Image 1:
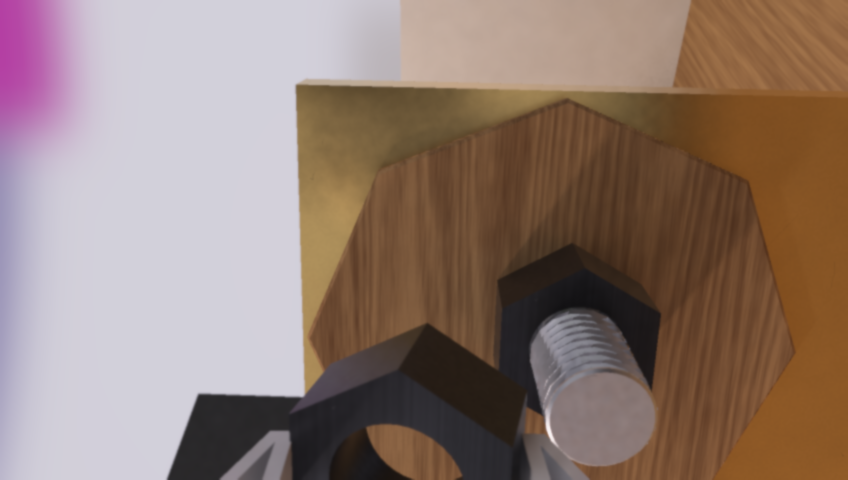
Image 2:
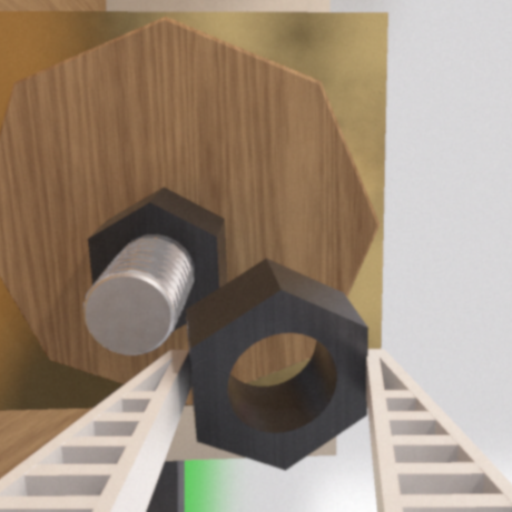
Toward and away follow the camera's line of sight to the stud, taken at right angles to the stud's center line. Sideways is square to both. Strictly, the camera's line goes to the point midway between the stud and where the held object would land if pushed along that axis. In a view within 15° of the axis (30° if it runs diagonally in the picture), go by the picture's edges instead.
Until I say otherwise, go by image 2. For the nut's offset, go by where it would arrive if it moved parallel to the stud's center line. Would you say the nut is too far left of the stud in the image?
No
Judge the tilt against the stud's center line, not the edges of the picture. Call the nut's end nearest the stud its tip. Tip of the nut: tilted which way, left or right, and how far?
12° to the left
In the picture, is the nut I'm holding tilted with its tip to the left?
Yes
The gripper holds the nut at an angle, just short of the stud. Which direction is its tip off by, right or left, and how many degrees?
Left, 12 degrees
